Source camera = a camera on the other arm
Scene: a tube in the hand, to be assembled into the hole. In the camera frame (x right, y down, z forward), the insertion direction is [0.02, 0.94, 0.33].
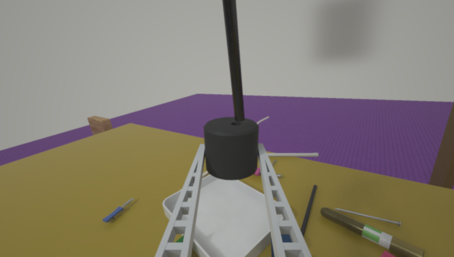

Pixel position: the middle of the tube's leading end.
[239, 119]
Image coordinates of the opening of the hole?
[236, 123]
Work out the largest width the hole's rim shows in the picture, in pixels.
11 px
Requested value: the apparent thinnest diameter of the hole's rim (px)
3 px
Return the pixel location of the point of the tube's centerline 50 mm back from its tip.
[231, 27]
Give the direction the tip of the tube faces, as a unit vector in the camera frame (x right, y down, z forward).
[0.11, 0.84, 0.54]
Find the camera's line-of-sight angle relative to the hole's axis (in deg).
72°
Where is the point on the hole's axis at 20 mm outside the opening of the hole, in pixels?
[236, 93]
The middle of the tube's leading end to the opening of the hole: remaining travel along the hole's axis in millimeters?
6 mm
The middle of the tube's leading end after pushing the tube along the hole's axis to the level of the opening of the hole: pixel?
[239, 129]
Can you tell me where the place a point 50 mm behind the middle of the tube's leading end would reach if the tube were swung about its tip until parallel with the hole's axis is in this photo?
[240, 26]
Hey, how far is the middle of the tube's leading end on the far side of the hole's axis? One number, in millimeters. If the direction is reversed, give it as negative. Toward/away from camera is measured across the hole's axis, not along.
-11
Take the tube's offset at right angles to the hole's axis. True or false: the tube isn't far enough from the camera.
True
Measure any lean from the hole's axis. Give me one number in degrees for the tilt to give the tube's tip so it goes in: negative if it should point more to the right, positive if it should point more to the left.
+5°
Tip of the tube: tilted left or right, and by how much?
Right by 5°
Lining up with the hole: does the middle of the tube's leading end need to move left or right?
Left
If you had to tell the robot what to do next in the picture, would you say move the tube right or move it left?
I'd say move it left.
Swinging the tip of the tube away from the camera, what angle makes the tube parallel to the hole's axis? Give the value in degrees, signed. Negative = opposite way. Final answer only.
-14
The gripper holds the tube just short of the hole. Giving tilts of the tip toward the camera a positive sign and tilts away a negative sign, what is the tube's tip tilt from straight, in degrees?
-14°
